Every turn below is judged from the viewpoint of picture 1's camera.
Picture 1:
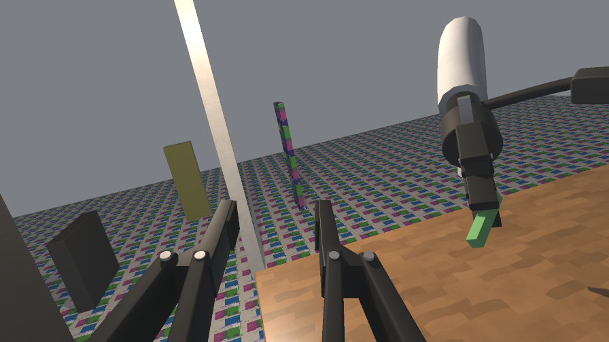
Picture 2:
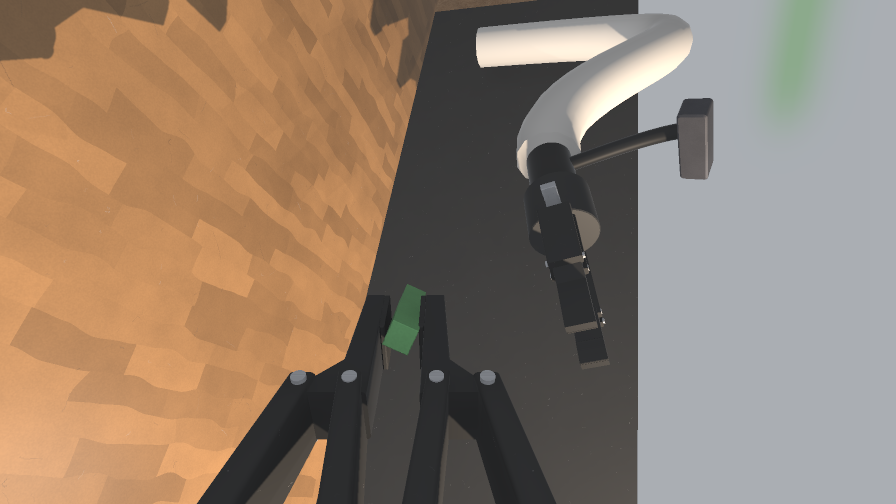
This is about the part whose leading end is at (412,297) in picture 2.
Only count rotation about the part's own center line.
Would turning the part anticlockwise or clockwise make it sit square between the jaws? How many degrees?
25° clockwise
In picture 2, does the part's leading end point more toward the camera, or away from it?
away
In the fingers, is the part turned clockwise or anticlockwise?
anticlockwise
